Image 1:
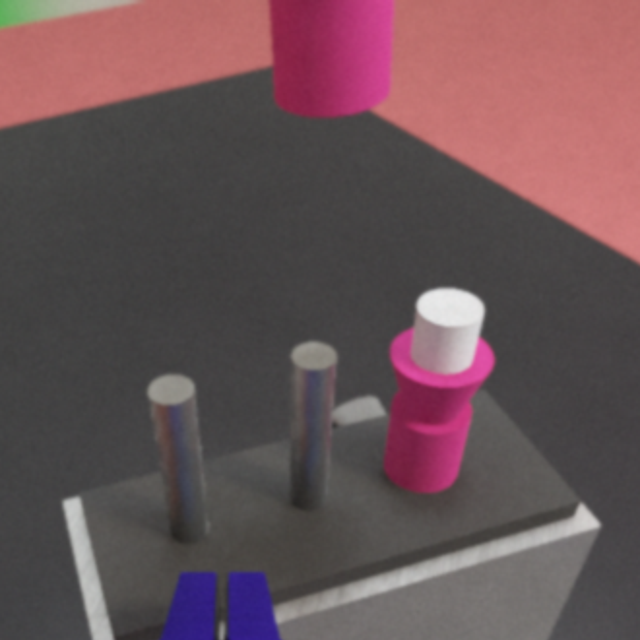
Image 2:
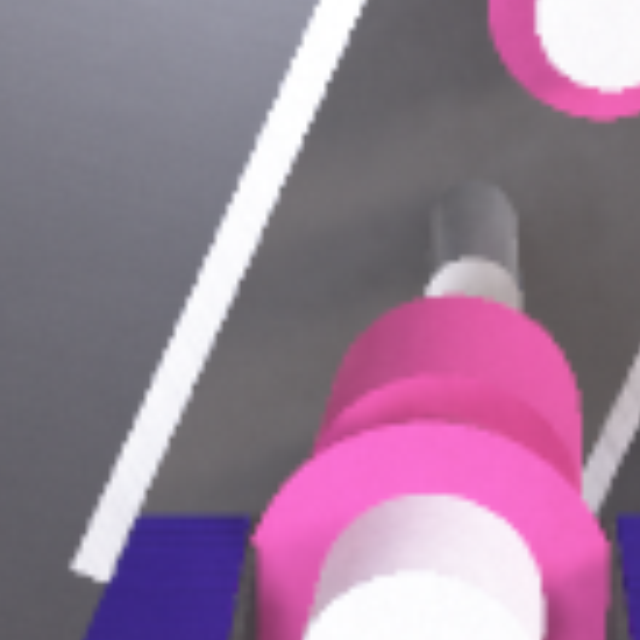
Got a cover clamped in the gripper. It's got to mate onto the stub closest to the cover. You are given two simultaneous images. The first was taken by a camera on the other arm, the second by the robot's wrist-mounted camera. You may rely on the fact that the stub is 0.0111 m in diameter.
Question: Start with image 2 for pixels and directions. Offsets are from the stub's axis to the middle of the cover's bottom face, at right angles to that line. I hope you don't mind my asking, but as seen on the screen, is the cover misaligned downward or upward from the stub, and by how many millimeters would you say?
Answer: Upward, 3.7 mm
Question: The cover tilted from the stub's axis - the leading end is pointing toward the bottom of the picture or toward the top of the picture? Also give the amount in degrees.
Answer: Up, 3°
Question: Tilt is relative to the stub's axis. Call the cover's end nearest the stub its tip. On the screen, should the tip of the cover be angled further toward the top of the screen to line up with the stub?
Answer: No
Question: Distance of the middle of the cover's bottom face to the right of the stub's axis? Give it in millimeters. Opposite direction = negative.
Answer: -1.6
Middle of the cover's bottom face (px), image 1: (331, 94)
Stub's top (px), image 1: (314, 355)
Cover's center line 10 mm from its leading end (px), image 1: (331, 38)
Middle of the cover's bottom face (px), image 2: (455, 414)
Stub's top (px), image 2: (473, 306)
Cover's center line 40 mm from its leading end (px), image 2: (431, 586)
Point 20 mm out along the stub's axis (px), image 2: (473, 347)
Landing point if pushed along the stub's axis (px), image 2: (459, 273)
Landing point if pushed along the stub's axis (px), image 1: (319, 346)
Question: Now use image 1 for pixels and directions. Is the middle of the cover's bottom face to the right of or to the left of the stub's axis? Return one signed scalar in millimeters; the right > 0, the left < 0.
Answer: 1.4
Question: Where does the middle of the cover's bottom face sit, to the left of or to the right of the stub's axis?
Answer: Right
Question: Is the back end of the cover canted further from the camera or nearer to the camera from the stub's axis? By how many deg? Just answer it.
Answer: Nearer, 1°
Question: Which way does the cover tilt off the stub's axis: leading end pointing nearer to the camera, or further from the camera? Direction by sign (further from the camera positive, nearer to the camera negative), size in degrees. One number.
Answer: 1
